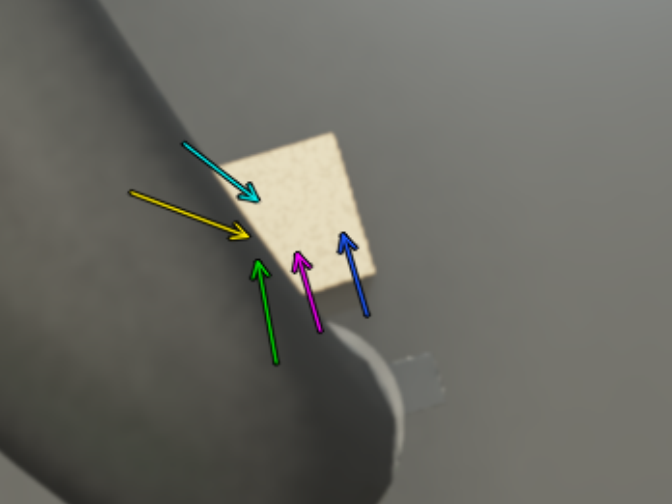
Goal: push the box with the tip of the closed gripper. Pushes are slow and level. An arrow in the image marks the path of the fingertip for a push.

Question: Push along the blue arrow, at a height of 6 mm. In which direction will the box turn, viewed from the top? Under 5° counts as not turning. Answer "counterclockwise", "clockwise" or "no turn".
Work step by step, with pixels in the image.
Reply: The push goes from [367, 315] to [343, 235].
In the image, it goes mostly up.
The center of mass is at [287, 224].
The push's line passes right of the center of mass.
Pushing up, right of the center of mass, turns it counterclockwise.
Answer: counterclockwise
